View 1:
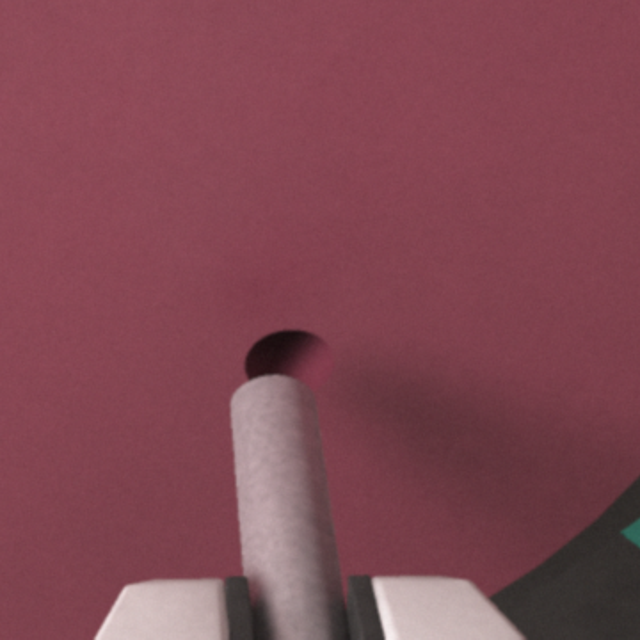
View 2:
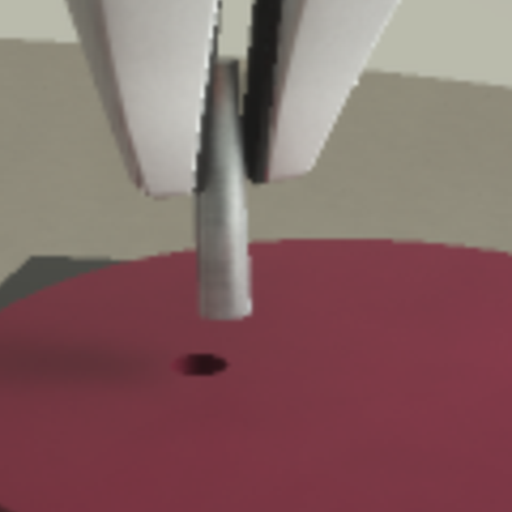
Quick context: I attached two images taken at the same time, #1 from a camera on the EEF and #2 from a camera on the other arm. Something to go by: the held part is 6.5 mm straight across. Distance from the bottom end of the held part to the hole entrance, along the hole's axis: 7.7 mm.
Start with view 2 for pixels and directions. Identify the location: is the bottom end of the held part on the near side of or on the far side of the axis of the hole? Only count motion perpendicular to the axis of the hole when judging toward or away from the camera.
near side
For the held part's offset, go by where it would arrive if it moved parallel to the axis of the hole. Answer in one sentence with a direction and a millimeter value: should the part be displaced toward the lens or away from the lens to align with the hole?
It should be displaced 1.9 mm away from the lens.
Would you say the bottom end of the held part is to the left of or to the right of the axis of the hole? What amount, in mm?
right, 3.4 mm
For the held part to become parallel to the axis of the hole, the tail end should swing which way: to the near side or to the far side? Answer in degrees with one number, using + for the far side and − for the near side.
-5
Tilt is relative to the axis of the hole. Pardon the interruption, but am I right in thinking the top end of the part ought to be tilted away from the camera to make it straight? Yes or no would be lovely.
No
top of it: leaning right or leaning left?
left
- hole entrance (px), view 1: (289, 364)
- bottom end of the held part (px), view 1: (273, 404)
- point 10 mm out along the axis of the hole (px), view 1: (303, 457)
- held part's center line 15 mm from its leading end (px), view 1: (293, 585)
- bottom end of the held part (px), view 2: (225, 312)
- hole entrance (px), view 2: (199, 364)
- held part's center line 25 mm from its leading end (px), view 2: (214, 113)
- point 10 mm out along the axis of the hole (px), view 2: (197, 290)
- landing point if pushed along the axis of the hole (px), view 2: (225, 369)
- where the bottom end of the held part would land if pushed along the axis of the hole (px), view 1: (264, 334)
